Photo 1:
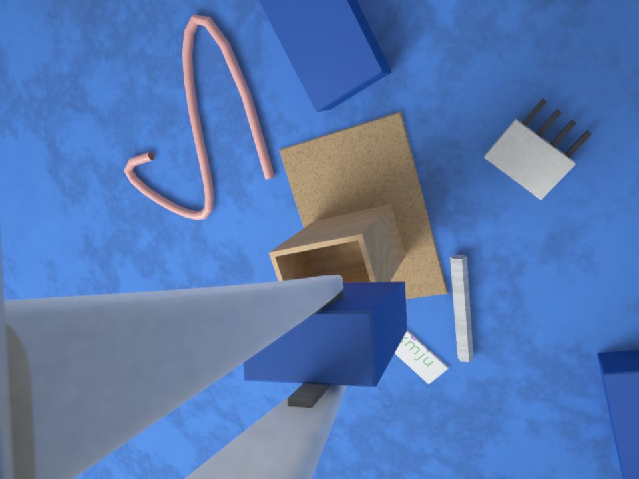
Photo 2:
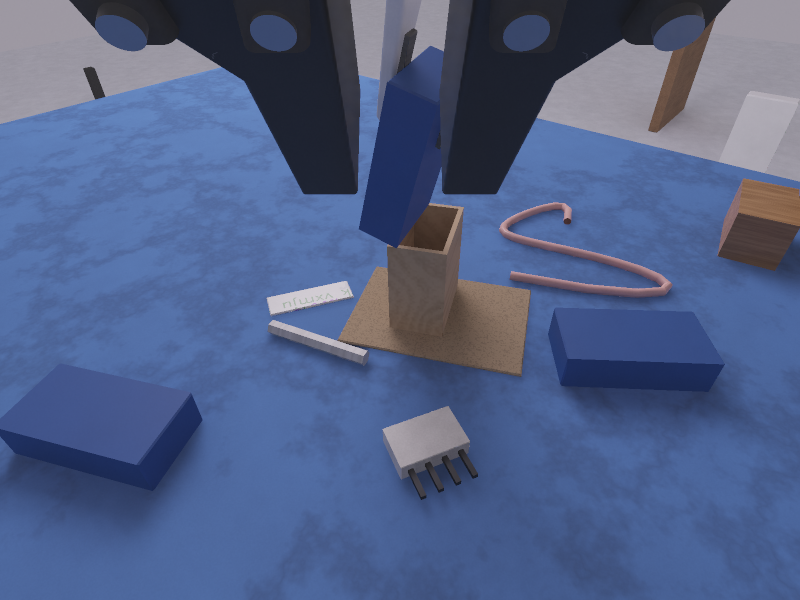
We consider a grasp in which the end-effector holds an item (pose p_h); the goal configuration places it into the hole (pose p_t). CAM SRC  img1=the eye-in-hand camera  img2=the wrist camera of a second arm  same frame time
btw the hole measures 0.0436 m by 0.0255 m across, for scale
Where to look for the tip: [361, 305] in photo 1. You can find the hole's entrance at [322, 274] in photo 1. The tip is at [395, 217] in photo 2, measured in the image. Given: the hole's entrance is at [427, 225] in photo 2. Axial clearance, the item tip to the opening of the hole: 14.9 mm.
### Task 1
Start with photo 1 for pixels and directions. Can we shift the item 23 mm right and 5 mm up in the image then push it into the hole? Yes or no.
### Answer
No. That move goes the wrong way. Swing the item's tail end 3° left and 17° down in the image, pivoting on its tip. Roll it 9° counterclockwise, as seen from its tail end. Move the item 23 mm left and 5 mm up in the image. Then push it straight in.
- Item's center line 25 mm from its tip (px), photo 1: [347, 316]
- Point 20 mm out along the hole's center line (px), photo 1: [305, 291]
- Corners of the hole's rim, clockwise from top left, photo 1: [274, 256], [358, 240], [373, 293], [290, 304]
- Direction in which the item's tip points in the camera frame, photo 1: [0.29, -0.02, 0.96]
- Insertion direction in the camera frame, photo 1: [0.36, -0.30, 0.88]
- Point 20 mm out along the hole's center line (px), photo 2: [428, 191]
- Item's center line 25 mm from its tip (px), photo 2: [405, 176]
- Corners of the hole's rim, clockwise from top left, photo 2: [414, 203], [458, 208], [442, 251], [393, 244]
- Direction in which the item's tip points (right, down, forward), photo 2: [-0.20, 0.60, 0.77]
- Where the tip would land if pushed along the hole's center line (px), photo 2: [395, 243]
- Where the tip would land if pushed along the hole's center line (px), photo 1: [370, 291]
